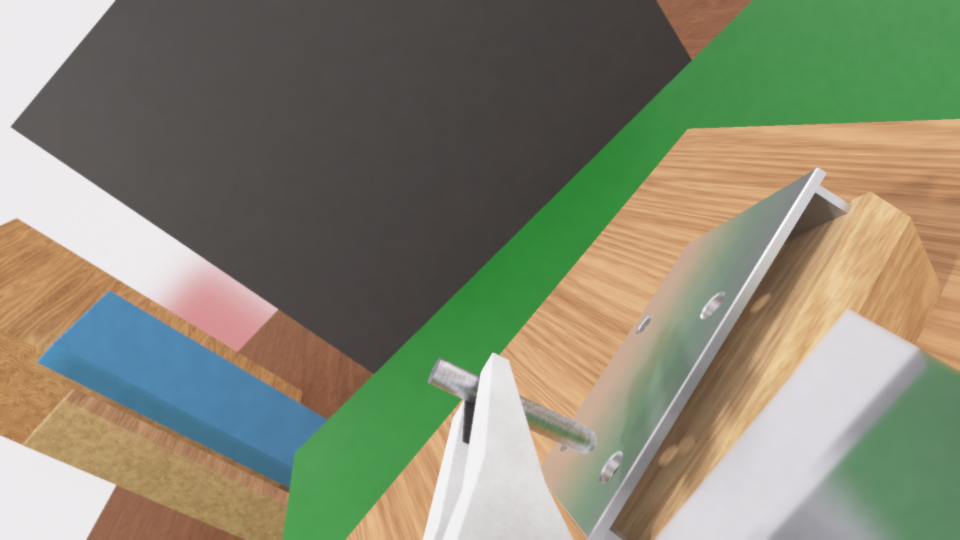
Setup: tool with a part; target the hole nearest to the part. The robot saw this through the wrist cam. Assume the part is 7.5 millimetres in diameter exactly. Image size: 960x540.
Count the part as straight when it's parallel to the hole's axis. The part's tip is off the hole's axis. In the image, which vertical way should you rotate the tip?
Down
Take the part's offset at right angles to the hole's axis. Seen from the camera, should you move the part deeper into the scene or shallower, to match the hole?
Deeper
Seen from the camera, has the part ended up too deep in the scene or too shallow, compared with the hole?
Too shallow
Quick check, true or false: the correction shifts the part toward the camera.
False
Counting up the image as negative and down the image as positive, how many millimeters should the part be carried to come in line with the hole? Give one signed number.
+2.2 mm
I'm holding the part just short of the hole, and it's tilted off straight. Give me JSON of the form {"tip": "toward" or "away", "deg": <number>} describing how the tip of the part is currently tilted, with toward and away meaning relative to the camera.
{"tip": "away", "deg": 13}
